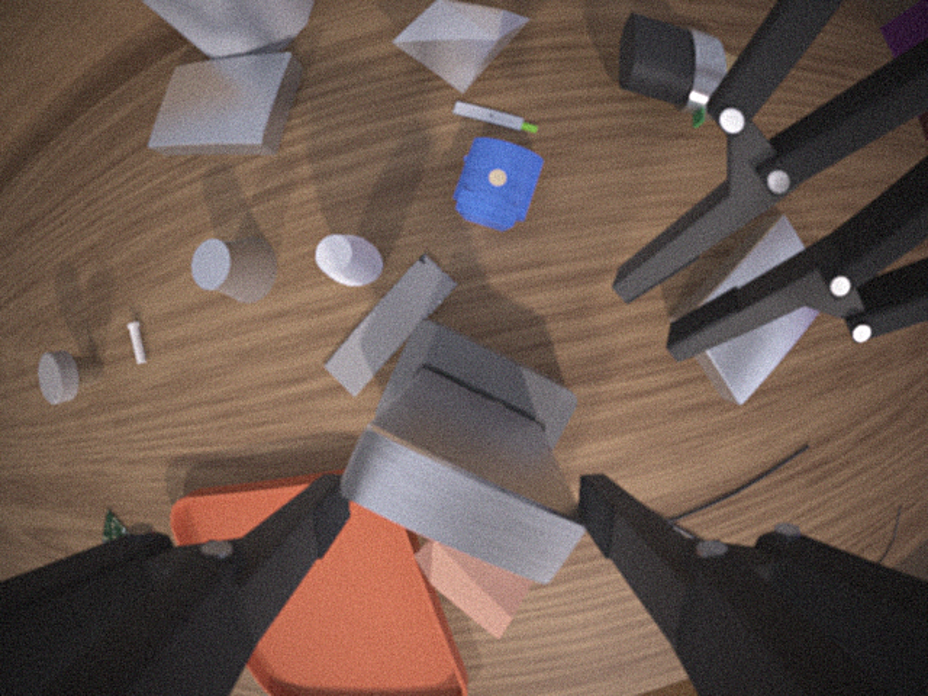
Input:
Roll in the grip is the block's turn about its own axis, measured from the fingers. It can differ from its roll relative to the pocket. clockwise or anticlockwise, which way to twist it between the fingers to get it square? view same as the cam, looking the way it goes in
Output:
anticlockwise
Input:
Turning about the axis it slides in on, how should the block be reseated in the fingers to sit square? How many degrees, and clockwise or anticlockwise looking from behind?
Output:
26 degrees anticlockwise
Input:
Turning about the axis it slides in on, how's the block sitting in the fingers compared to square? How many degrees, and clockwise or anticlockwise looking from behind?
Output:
26 degrees clockwise
